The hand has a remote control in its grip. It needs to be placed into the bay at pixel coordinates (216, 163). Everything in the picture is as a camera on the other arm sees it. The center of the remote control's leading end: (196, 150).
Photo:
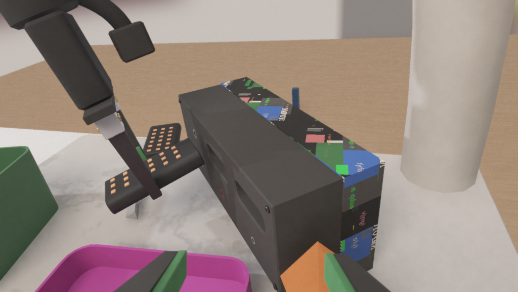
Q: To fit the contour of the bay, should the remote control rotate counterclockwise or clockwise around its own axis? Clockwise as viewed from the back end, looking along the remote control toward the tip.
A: clockwise
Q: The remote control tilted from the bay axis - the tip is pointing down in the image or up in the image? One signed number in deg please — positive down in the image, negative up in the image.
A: -11
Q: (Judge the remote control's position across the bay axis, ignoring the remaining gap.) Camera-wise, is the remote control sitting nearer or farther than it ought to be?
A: farther
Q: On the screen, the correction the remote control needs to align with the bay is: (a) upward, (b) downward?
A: (b) downward
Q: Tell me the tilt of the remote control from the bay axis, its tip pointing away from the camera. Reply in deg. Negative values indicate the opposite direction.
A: -7
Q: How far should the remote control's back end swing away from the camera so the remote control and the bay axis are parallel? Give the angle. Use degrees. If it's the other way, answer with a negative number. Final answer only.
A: -7
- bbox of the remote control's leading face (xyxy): [189, 138, 204, 162]
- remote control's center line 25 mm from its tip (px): (171, 163)
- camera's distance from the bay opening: 29.1 cm
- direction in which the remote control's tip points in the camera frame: [0.85, -0.48, 0.22]
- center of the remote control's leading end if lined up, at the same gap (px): (206, 166)
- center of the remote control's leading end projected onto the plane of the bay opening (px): (205, 147)
